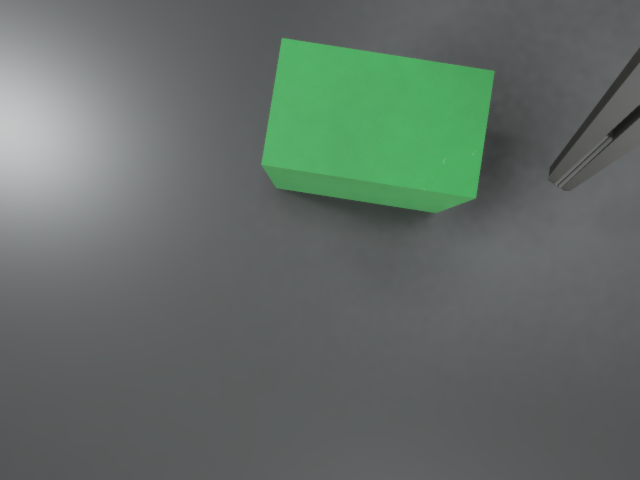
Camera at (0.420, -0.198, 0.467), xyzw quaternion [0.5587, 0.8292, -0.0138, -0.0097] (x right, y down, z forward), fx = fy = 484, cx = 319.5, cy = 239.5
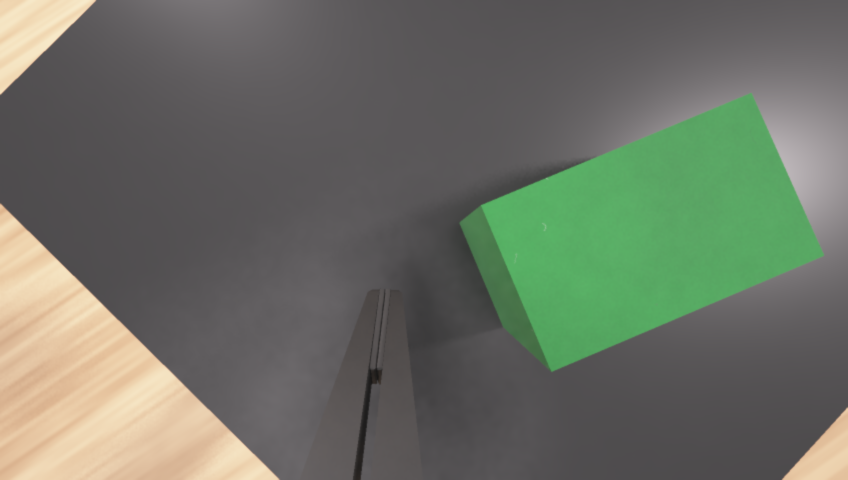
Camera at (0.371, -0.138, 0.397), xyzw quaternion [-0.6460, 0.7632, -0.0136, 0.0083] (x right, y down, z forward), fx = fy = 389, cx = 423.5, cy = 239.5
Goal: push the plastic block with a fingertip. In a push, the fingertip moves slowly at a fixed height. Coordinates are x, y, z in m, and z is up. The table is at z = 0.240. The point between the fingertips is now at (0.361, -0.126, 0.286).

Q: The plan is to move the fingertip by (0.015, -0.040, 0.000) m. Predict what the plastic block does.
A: It slides, and turns clockwise by about 10° (seen from above).

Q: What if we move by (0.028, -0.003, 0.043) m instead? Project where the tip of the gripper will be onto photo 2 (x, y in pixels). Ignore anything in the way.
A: (352, 166)
